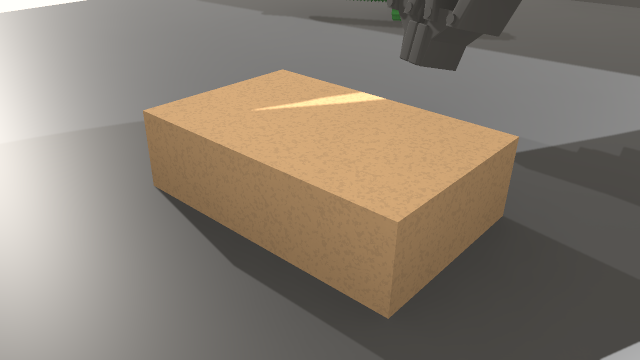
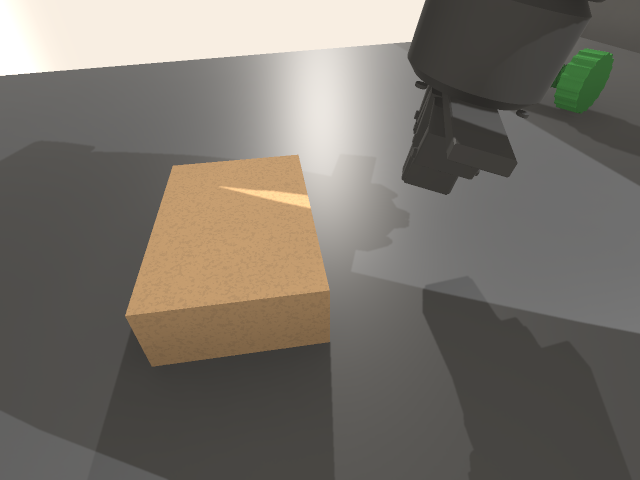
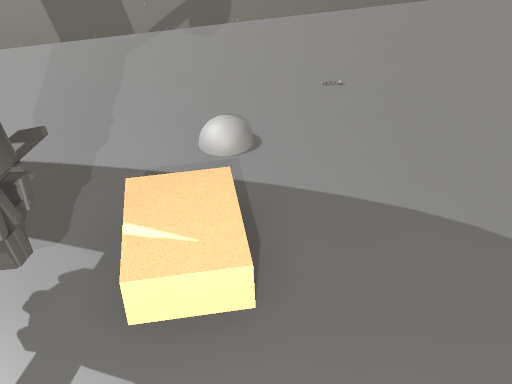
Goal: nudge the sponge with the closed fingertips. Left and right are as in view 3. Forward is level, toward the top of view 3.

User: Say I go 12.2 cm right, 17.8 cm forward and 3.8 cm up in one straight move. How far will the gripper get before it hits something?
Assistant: All the way
